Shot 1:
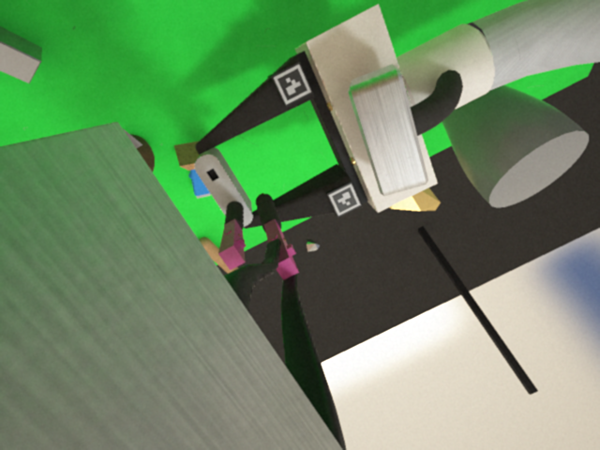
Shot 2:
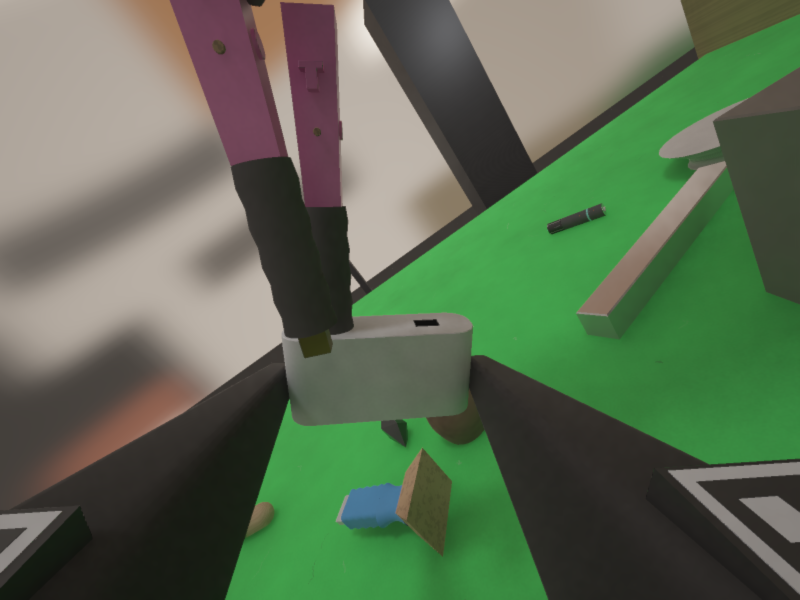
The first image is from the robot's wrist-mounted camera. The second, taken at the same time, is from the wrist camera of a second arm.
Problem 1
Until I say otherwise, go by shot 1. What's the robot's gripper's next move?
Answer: Tilt the gripped piece's back end 6 degrees left and 8 degrees closer to the camera, pivoting on its tip. Shift the gripped piece 29.3 mm left and 10.7 mm closer to the camera. Then push it straight in.
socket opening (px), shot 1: x=212, y=174
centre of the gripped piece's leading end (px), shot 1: x=262, y=197
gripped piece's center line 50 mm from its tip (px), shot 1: x=277, y=242
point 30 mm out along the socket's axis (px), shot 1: x=208, y=189
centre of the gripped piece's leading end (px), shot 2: x=319, y=351
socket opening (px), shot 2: x=426, y=322
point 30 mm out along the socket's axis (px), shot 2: x=428, y=204
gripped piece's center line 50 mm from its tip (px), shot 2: x=229, y=58
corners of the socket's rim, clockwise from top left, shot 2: x=413, y=320, x=436, y=319, x=439, y=325, x=416, y=326
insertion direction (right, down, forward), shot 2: [0.01, 0.95, 0.31]
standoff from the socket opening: 2.5 mm
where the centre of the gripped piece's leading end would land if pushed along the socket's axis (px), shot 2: x=320, y=362
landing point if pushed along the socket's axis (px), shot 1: x=262, y=195
